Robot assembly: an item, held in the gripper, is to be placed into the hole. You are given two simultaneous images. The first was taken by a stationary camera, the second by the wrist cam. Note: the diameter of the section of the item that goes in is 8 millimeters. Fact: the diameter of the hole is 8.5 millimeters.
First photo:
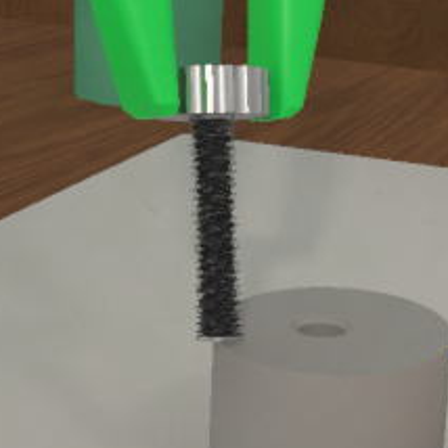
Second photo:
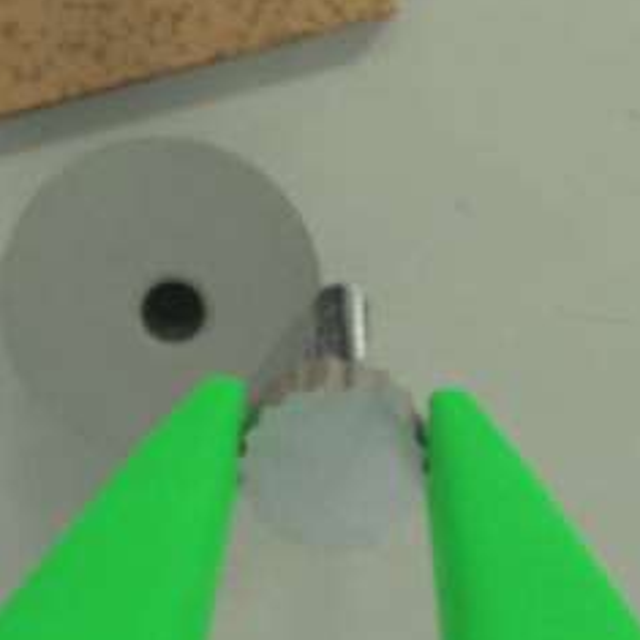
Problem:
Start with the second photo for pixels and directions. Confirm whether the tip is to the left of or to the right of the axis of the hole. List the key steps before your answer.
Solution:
Tip at (340, 311), hole at (172, 313)
Gap along the axis ≈ 2.4 mm
Pushed straight in, it lands at (338, 309)
Its miss has a component of 166.0 px right
Scale that way ≈ 7.67 px/mm
Offset = 166.0 / 7.67 = 21.6 mm
So: Right
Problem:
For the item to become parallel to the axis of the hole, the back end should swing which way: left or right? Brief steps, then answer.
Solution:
Tip at (340, 311)
30 mm back along its center line: (335, 410)
If it were straight, that would be at (365, 335)
The difference has a component of 28.8 px left
At about 9.15 px/mm, that's 28.8 / 9.15 = 3.1 mm
Its back end leans asin(3.1 / 30) = 6° that way, so its tip points right
So: Right
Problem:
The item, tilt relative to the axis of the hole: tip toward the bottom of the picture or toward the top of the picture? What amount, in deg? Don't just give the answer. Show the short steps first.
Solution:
Tip at (340, 311)
30 mm back along its center line: (335, 410)
If it were straight, that would be at (365, 335)
The difference has a component of 76.1 px toward the bottom of the picture
At about 9.12 px/mm, that's 76.1 / 9.12 = 8.3 mm
Its back end leans asin(8.3 / 30) = 16° that way, so its tip points toward the top of the picture
So: 16° up
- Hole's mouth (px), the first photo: (321, 325)
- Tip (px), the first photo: (219, 338)
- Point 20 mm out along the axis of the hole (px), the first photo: (328, 218)
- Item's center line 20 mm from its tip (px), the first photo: (215, 218)
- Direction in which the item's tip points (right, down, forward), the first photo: [0.04, 1.00, -0.04]
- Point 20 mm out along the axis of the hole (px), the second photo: (168, 328)
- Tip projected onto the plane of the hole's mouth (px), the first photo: (218, 352)
